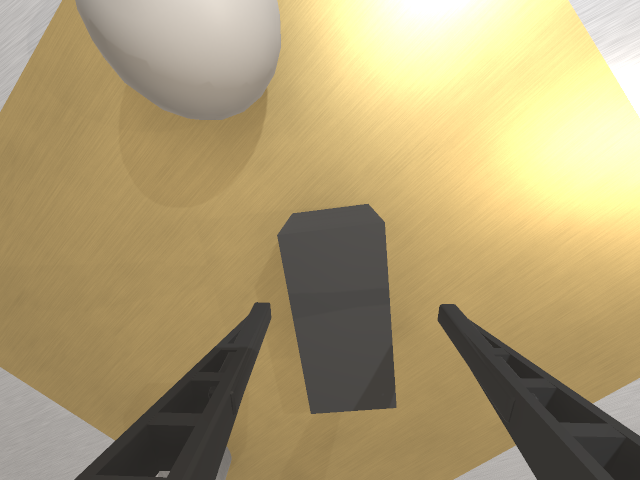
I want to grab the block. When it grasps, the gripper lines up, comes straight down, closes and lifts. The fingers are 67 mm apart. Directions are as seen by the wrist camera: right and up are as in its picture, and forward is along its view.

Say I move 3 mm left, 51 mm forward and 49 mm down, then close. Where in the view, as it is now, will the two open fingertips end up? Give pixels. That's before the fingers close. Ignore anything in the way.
(281, 368) and (393, 370)

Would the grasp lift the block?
Yes.

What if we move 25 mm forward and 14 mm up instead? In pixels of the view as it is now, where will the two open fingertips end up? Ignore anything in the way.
(280, 270) and (414, 270)

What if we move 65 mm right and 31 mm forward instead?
(406, 294) and (536, 295)

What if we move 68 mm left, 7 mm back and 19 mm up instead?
(88, 265) and (263, 265)

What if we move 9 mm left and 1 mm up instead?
(250, 308) and (416, 310)

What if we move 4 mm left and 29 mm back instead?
(237, 337) and (469, 340)

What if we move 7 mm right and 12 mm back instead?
(283, 319) and (472, 321)

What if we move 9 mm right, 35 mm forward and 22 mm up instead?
(300, 252) and (425, 253)

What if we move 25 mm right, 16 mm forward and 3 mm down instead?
(331, 306) and (476, 308)
